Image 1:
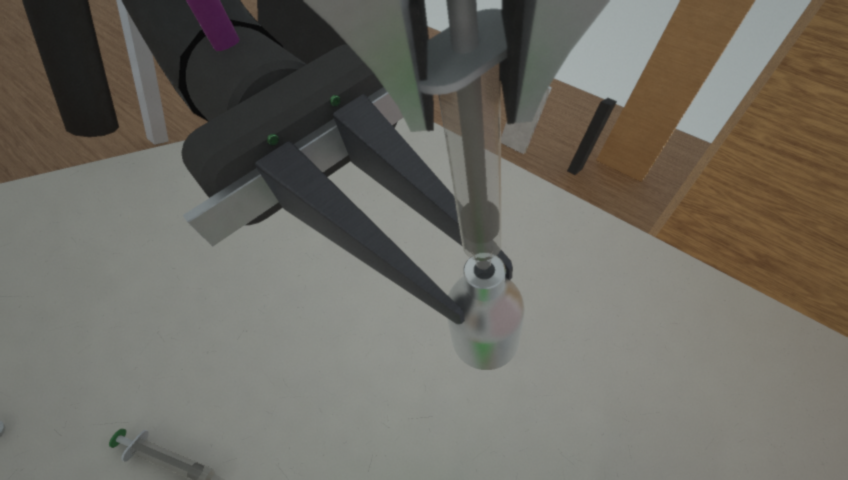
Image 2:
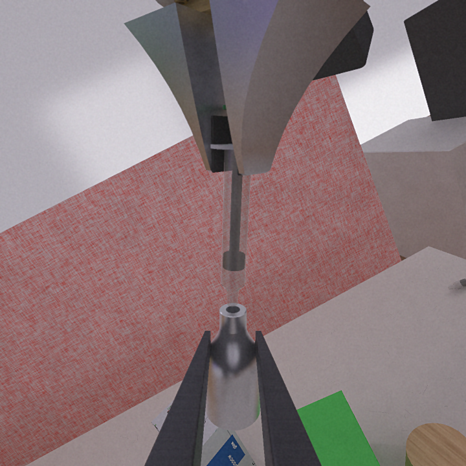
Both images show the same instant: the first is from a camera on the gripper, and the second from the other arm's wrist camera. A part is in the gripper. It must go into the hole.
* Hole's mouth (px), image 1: [484, 269]
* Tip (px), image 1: [483, 262]
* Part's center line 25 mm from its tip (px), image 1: [479, 215]
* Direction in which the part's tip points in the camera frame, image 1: [0.16, 0.53, 0.83]
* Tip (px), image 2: [232, 304]
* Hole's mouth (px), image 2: [232, 309]
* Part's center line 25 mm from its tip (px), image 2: [234, 255]
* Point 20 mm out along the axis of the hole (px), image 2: [232, 271]
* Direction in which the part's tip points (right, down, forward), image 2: [-0.04, 0.95, 0.31]
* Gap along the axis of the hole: 3.2 mm
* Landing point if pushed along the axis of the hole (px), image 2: [232, 310]
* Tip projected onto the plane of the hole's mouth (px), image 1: [483, 267]
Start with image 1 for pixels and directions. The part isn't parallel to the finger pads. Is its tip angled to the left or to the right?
Right
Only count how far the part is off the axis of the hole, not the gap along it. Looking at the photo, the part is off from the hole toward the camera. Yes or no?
No
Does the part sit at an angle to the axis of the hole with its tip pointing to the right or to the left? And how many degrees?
2° right
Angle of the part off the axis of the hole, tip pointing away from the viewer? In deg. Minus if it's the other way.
1
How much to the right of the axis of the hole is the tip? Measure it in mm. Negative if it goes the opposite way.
-0.2
